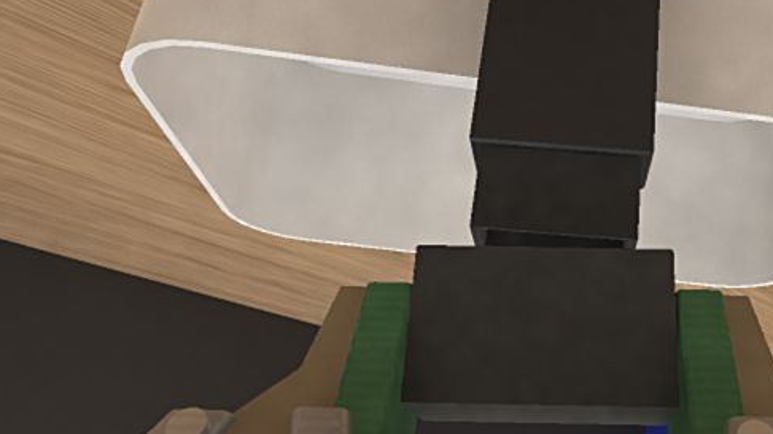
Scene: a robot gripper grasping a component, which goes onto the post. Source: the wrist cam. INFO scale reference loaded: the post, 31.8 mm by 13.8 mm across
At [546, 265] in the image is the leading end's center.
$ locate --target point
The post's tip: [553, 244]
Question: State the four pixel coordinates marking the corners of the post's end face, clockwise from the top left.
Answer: [469, 226], [638, 239], [631, 261], [475, 249]
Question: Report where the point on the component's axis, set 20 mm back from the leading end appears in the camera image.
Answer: [542, 402]
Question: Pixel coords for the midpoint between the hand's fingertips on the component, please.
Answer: [544, 330]
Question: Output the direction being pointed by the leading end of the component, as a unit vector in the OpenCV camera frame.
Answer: [0.02, -0.90, 0.43]
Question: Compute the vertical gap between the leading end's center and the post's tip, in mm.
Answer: 14.6 mm
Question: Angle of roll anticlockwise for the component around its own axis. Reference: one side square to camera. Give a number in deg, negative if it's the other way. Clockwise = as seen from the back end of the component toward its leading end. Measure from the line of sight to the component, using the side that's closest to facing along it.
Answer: 2
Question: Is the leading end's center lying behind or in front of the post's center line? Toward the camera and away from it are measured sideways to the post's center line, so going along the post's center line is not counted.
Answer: in front
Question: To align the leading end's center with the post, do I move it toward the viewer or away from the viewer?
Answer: away
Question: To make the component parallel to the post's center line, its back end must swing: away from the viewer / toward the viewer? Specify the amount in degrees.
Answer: 0 deg
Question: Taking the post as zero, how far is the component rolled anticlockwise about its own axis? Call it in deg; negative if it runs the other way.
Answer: 1
